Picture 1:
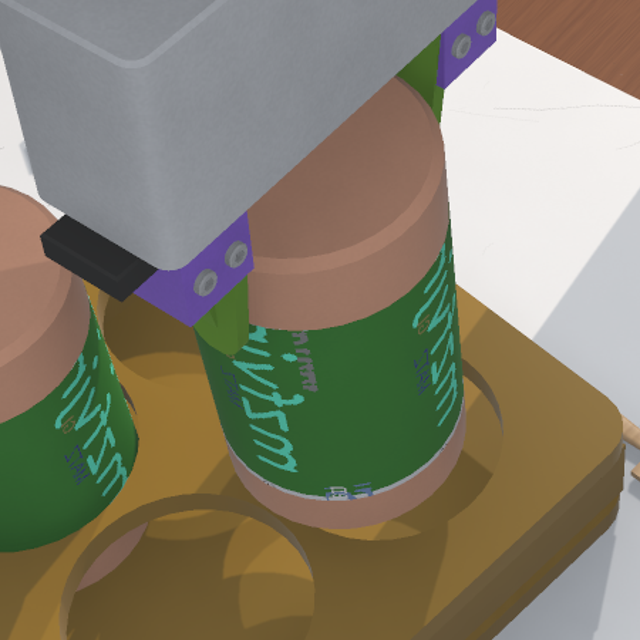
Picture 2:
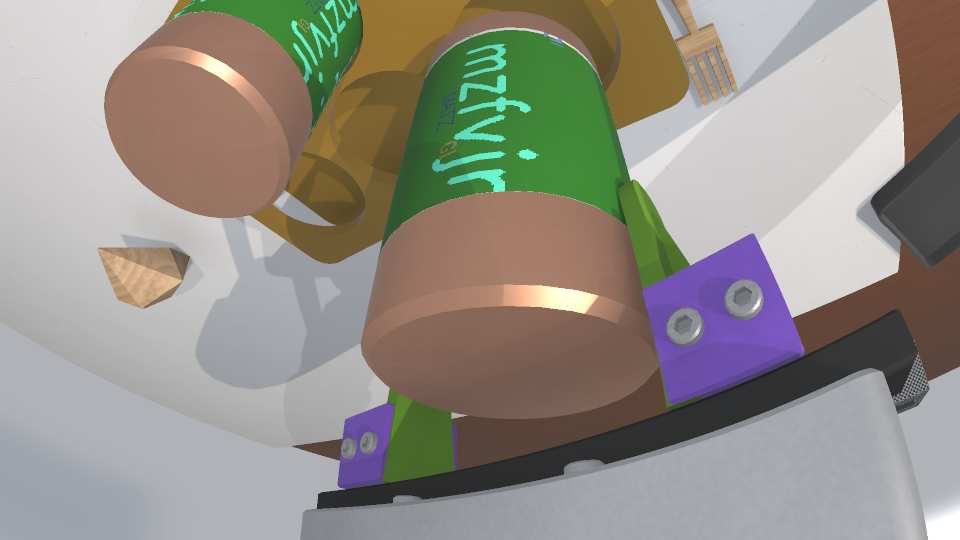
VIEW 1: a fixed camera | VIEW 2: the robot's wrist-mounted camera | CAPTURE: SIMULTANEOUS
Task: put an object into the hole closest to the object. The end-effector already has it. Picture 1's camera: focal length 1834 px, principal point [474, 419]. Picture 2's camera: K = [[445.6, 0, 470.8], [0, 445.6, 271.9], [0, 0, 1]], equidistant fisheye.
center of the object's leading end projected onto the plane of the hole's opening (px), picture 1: [353, 460]
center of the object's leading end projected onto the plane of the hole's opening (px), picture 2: [511, 68]
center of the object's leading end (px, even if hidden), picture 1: [347, 430]
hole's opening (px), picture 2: [535, 54]
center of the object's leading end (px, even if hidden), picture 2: [512, 87]
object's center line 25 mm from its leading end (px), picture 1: [336, 367]
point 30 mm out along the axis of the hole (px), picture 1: [371, 361]
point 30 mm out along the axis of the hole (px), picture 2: [541, 101]
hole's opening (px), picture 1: [382, 434]
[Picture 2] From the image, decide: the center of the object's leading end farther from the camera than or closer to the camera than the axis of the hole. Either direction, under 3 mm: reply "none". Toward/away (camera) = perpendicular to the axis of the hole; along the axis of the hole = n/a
farther
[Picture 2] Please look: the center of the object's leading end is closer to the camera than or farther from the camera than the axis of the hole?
farther
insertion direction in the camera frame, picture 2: [0.06, -0.82, 0.58]
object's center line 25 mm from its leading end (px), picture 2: [513, 133]
